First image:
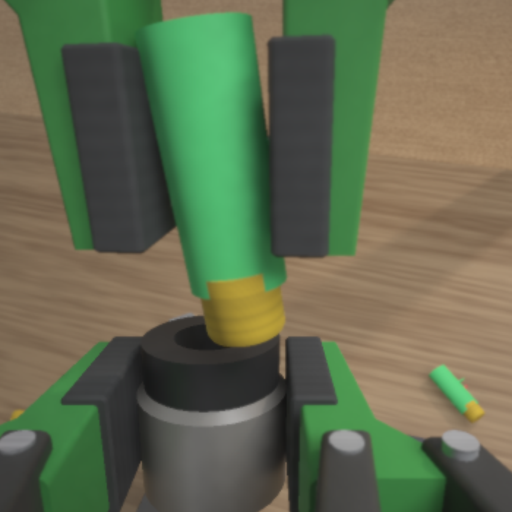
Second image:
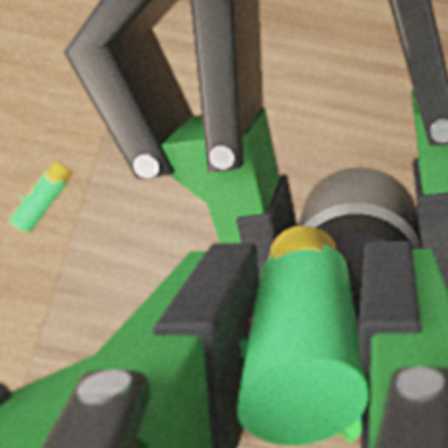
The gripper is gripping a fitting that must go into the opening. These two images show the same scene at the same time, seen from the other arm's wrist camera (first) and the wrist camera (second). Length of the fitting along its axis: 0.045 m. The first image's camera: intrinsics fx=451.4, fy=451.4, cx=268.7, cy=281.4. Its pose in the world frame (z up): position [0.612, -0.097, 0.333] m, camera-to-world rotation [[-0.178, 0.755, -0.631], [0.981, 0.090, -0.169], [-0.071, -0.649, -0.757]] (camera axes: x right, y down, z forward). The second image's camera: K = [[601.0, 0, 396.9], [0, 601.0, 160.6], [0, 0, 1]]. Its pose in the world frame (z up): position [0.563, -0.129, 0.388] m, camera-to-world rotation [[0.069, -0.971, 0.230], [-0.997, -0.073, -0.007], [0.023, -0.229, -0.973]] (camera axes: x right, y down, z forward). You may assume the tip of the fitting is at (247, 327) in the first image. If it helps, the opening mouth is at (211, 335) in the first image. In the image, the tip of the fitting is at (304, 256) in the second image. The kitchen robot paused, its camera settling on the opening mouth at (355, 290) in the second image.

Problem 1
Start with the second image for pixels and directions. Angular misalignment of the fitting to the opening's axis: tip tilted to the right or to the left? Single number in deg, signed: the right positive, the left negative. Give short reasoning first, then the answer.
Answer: Tip at (304, 256)
30 mm back along its center line: (303, 338)
If it were straight, that would be at (279, 364)
The difference has a component of 20.7 px to the right
At about 6.9 px/mm, that's 20.7 / 6.9 = 3.0 mm
Its tail end leans asin(3.0 / 30) = 6° that way, so its tip points to the left
Answer: -6

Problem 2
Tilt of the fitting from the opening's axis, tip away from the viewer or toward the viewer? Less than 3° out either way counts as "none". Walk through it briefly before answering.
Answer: If it were straight, the fitting would be seen about 32° from end-on
It's seen about 23° from end-on
Its tail end leans 32 - 23 = 9° toward the viewer, so its tip points away from the viewer
Answer: away

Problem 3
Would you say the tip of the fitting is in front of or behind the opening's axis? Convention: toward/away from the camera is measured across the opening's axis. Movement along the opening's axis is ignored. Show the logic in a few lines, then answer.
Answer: The second image: tip at (304, 256), opening at (355, 290)
The first image: tip at (247, 327), opening at (211, 335)
Let g be the gap along the axis, d the offset away from the second image's camera, and s the offset to the right in the second image
s ≈ -11.2 mm
In the second image it looks -5.8 mm out along the axis: 0.57 g + 0.82 d + 0.06 s = -5.8
In the first image it looks 1.0 mm out along the axis: 0.94 g + 0.32 d + 0.14 s = 1.0
Solving: g = 6.4 mm, d = -10.7 mm
Answer: in front

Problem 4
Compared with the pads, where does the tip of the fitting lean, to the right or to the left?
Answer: left

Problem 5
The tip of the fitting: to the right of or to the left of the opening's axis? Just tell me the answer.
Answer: left
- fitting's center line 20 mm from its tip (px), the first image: (226, 211)
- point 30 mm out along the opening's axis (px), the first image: (206, 181)
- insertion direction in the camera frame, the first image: [0.00, 0.97, 0.24]
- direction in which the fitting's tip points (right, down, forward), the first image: [0.14, 0.92, 0.36]
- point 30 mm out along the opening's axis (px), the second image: (348, 395)
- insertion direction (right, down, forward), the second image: [-0.02, -0.38, 0.92]
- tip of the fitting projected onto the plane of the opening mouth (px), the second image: (307, 240)
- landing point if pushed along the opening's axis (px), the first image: (247, 363)

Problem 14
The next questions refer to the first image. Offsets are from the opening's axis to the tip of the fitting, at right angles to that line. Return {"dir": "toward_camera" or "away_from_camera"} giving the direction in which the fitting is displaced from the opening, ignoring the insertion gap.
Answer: {"dir": "toward_camera"}
